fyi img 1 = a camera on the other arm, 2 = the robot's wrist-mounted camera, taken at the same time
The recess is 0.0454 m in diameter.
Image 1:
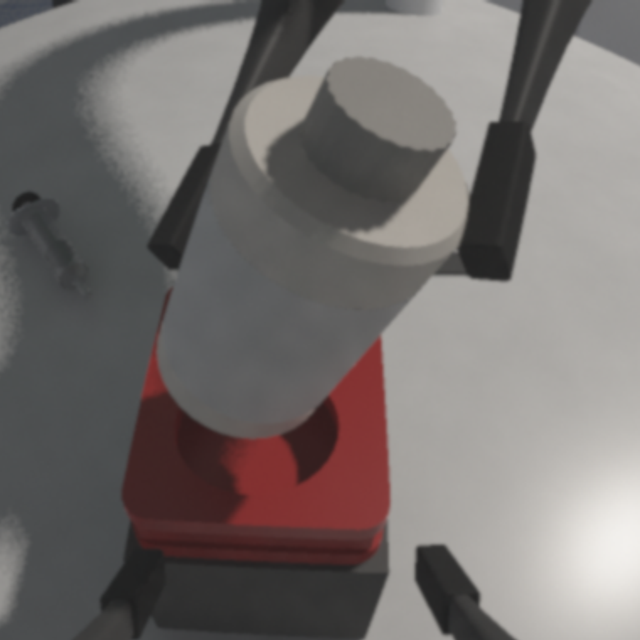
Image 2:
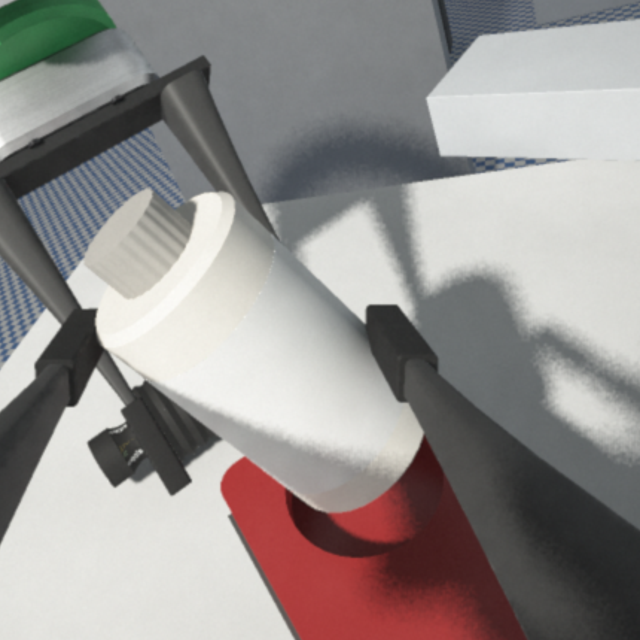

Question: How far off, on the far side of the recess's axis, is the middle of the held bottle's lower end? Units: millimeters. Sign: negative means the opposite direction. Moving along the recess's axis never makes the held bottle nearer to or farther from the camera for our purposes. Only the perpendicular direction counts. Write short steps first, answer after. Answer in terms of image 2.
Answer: Image 2: lower end at [359, 434], recess at [361, 478]
Image 1: lower end at [242, 360], recess at [256, 423]
Let g be the gap along the axis, d the offset away from image 2's camera, and s the offset to the right in image 2
s ≈ 4.3 mm
In image 2 it looks 10.0 mm out along the axis: 0.61 g + 0.8 d - 0.01 s = 10.0
In image 1 it looks 16.1 mm out along the axis: 0.6 g - 0.74 d + 0.3 s = 16.1
Solving: g = 20.7 mm, d = -3.2 mm
So: -3.2
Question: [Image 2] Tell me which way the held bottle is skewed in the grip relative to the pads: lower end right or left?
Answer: Right
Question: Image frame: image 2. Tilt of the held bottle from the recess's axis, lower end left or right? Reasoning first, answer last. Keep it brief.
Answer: Lower end at [359, 434]
50 mm back along its center line: [229, 322]
If it were straight, that would be at [300, 293]
The difference has a component of 77.9 px left
At about 4.3 px/mm, that's 77.9 / 4.3 = 18.1 mm
Its upper end leans asin(18.1 / 50) = 21° that way, so its lower end points right
So: Right
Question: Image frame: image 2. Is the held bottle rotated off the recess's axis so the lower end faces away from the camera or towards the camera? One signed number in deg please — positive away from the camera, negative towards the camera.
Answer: -6
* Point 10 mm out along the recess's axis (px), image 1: [255, 400]
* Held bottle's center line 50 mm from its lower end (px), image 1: [311, 238]
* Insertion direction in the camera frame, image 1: [-0.01, 0.56, 0.83]
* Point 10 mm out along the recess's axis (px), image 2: [351, 456]
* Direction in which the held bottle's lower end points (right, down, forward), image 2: [0.68, 0.64, 0.35]
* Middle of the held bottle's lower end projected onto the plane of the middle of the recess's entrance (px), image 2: [379, 482]
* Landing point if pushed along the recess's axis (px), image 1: [245, 411]
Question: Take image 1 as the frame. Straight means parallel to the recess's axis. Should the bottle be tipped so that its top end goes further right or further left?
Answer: left
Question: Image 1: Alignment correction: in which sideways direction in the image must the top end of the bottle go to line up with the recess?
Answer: Left
